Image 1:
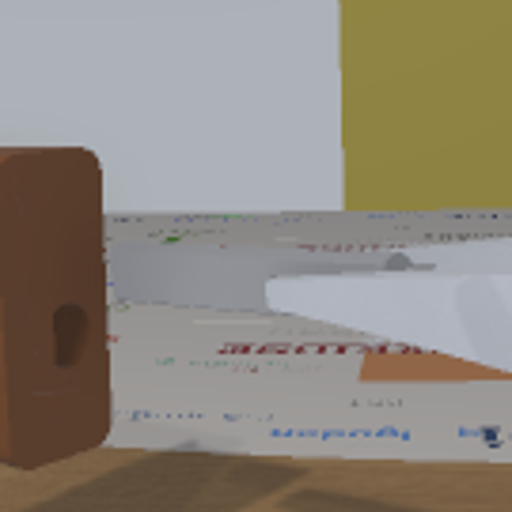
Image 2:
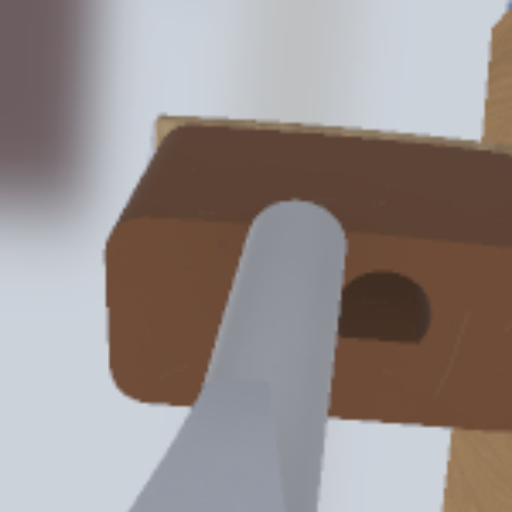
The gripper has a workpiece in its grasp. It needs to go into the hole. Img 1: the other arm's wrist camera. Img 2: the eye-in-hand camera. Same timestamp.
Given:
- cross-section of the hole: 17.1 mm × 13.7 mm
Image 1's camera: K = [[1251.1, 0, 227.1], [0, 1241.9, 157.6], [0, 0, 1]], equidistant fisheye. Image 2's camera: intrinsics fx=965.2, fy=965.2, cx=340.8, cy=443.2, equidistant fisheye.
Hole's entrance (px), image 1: (68, 335)
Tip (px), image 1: (123, 271)
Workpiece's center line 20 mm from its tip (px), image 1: (179, 275)
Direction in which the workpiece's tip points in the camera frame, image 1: [-0.76, 0.01, 0.64]
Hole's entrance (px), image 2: (382, 315)
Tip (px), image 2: (296, 245)
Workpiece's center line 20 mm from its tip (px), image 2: (283, 310)
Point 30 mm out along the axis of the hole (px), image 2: (386, 414)
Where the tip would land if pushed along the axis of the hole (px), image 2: (298, 228)
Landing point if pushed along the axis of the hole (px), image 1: (105, 269)
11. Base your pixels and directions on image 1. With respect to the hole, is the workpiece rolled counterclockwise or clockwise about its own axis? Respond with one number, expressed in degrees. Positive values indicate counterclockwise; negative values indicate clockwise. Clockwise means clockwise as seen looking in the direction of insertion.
5
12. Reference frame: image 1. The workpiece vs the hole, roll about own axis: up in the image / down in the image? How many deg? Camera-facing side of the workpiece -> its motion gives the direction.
5 deg down
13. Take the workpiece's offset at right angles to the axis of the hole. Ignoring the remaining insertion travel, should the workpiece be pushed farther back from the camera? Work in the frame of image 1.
No.
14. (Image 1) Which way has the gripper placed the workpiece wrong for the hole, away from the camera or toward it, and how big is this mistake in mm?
Away from the camera, 10.7 mm.
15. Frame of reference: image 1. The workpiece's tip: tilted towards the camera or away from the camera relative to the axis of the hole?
Away
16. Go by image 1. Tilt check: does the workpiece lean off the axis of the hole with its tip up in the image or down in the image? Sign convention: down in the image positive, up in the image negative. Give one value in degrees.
1
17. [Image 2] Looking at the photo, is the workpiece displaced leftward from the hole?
Yes
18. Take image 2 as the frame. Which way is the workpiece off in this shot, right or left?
It's off to the left.
